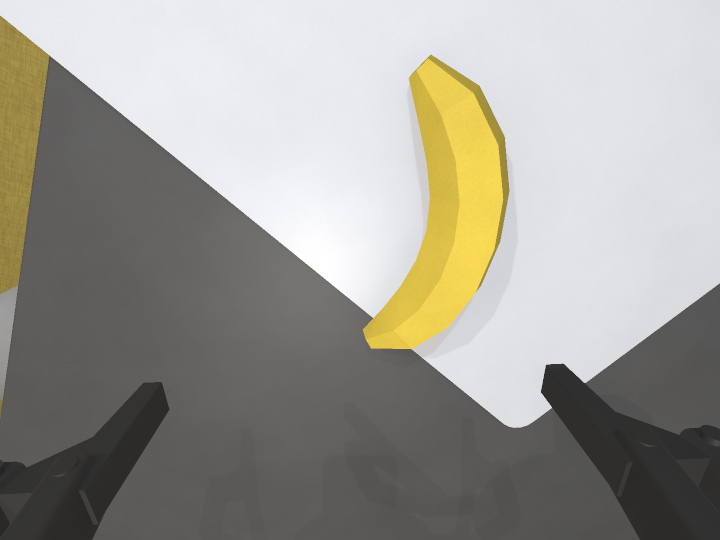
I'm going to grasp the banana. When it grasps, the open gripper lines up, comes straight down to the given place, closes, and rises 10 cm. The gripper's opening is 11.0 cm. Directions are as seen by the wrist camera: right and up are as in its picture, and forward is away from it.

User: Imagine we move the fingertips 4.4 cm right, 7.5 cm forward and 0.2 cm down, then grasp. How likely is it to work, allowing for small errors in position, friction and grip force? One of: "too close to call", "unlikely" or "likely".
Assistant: too close to call
